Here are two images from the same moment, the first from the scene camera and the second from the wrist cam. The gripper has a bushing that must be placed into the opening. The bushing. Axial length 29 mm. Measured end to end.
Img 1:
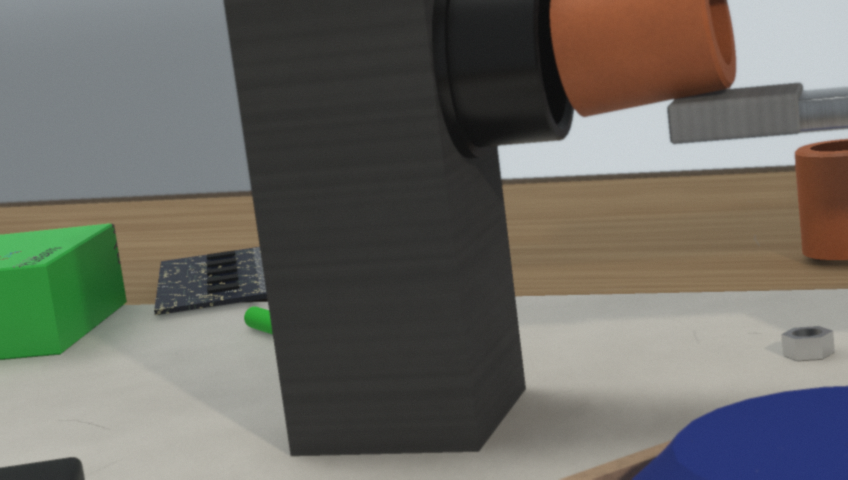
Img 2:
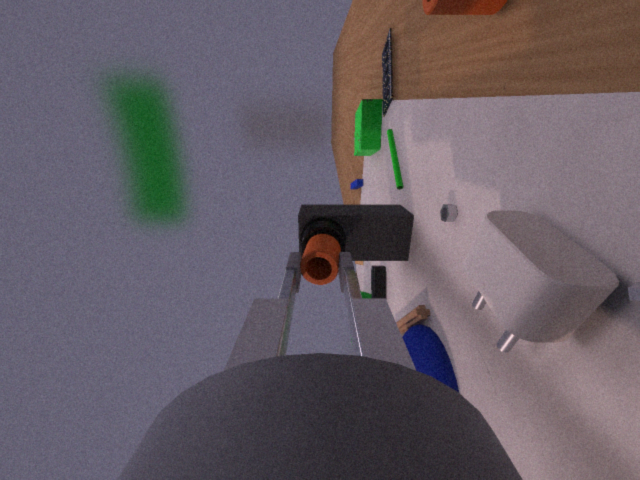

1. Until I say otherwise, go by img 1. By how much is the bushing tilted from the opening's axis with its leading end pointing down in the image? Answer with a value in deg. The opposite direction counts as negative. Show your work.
Leading end at (572, 51)
20 mm back along its center line: (672, 29)
If it were straight, that would be at (675, 41)
The difference has a component of 11.6 px up in the image
At about 5.29 px/mm, that's 11.6 / 5.29 = 2.2 mm
Its rear end leans asin(2.2 / 20) = 6° that way, so its leading end points down in the image
So: 6
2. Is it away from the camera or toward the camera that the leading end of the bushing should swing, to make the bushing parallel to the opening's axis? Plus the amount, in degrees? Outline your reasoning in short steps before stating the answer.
Leading end at (572, 51)
20 mm back along its center line: (672, 29)
If it were straight, that would be at (675, 41)
The difference has a component of 0.9 px toward the camera
At about 0.77 px/mm, that's 0.9 / 0.77 = 1.2 mm
Its rear end leans asin(1.2 / 20) = 3° that way, so its leading end points away from the camera
So: toward, 3 degrees
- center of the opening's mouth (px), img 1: (556, 53)
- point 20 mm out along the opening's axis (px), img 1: (658, 42)
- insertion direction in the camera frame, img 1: [-0.95, 0.06, 0.30]
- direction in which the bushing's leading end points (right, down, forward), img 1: [-0.92, 0.16, 0.37]
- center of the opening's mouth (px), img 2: (323, 247)
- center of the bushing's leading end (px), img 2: (323, 249)
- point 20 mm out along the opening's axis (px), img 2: (323, 258)
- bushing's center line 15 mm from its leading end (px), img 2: (321, 258)
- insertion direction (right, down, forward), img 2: [0.00, -0.35, 0.94]
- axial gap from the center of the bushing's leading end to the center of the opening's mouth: 3.3 mm
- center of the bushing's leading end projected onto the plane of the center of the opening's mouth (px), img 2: (323, 248)
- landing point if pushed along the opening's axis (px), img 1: (556, 53)
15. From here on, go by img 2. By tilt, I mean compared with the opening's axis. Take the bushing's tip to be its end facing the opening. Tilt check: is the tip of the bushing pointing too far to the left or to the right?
right
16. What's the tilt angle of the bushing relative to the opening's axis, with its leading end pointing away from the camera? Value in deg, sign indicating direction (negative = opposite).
-3
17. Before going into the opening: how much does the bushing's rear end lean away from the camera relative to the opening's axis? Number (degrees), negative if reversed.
3
